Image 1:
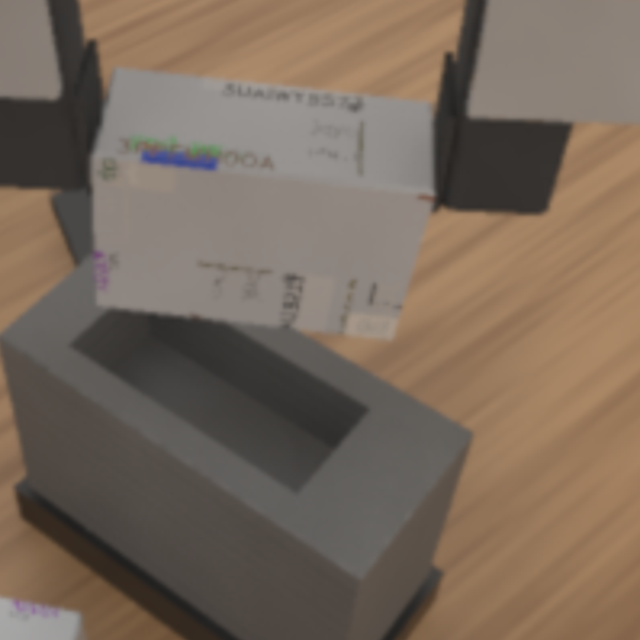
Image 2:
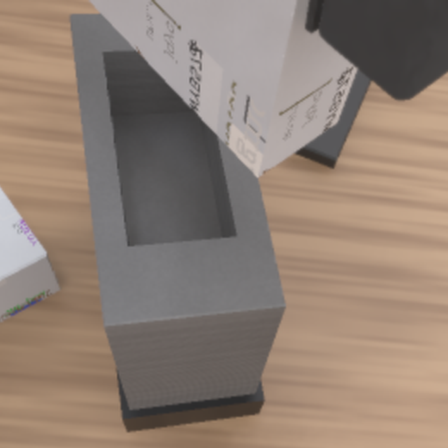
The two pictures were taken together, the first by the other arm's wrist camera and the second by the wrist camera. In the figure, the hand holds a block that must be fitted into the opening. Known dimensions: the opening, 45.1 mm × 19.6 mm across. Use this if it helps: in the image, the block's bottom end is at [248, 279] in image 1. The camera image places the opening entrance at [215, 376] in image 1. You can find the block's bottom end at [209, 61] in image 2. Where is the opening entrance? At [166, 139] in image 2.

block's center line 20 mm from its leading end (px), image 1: [260, 183]
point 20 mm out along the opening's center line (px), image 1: [217, 291]
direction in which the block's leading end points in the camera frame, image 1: [-0.05, 0.61, 0.79]
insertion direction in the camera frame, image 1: [0.00, 0.63, 0.78]
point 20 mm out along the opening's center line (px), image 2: [162, 39]
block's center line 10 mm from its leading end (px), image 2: [213, 2]
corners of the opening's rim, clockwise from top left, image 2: [102, 51], [200, 47], [237, 236], [127, 246]
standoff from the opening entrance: 16.0 mm
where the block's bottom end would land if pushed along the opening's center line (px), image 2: [206, 137]
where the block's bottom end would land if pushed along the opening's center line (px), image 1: [245, 347]
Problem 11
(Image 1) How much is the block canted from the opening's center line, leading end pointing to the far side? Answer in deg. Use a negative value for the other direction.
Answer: 1
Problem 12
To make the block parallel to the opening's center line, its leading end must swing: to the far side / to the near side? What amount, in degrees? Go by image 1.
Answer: 1 degree to the near side
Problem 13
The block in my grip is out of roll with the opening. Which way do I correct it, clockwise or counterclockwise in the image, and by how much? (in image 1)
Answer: Clockwise, by 32°.
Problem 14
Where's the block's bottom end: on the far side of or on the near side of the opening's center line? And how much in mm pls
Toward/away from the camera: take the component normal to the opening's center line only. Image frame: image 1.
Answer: 6.1 mm to the far side
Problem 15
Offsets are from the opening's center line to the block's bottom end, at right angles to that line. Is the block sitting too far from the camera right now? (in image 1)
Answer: Yes
